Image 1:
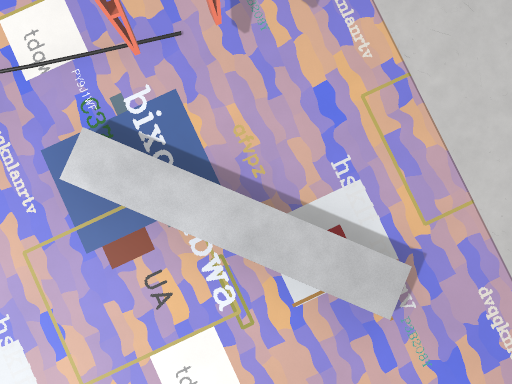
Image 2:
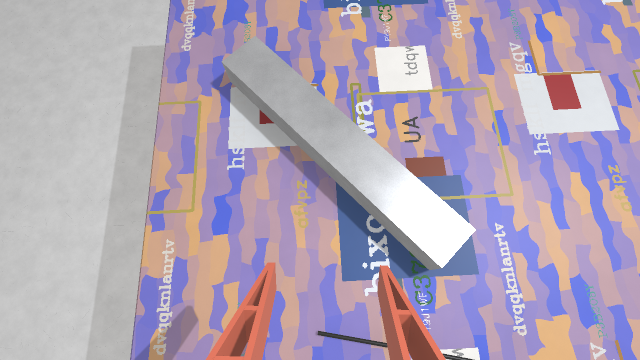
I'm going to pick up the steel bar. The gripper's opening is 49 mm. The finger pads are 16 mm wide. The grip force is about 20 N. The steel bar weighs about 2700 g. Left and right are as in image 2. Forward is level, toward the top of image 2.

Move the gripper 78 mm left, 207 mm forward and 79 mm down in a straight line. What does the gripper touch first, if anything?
Nothing
